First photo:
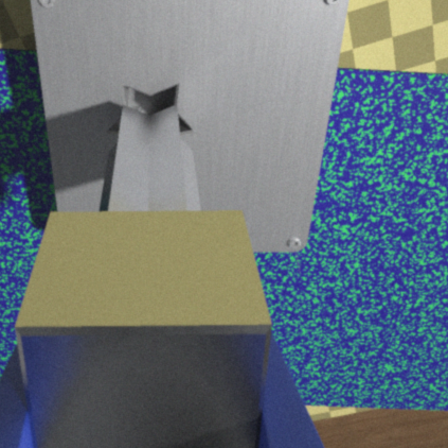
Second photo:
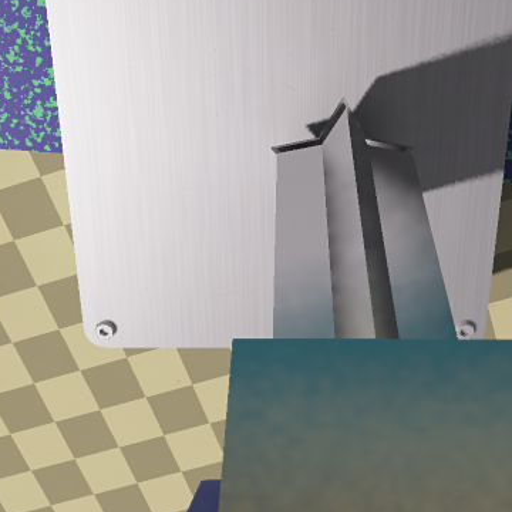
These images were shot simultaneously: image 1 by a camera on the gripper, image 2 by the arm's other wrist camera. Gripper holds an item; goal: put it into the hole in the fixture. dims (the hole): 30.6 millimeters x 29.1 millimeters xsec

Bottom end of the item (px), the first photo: (150,137)
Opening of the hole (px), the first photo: (150,119)
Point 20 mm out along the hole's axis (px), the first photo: (150,147)
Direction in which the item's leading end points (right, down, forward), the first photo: [0.00, -0.47, 0.88]
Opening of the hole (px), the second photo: (341,169)
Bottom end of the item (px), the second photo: (343,171)
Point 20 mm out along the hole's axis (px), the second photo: (346,203)
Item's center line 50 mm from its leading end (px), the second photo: (357,301)
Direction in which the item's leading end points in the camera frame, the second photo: [0.00, -0.56, 0.83]
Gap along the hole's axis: 8.7 mm
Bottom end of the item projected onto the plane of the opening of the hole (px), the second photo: (341,157)
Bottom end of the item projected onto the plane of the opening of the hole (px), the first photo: (150,126)
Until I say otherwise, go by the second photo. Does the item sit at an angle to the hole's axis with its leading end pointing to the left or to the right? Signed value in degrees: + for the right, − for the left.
+1.2
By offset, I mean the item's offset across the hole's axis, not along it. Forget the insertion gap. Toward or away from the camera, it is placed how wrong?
Too much toward the camera
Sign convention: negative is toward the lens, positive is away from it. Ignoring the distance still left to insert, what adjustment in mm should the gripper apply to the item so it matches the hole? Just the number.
2.8
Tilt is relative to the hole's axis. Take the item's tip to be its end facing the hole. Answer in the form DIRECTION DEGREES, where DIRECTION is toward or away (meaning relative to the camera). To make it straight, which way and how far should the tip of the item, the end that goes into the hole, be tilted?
away 6.3
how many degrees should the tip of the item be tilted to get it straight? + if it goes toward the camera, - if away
-6.3°
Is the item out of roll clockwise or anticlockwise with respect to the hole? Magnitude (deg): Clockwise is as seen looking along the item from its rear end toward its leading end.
0.0 degrees
